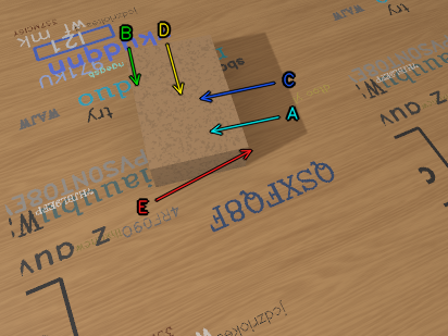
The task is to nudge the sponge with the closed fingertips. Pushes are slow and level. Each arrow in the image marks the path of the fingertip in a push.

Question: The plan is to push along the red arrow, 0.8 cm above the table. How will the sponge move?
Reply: It slides, and turns counterclockwise by about 15° (seen from above).
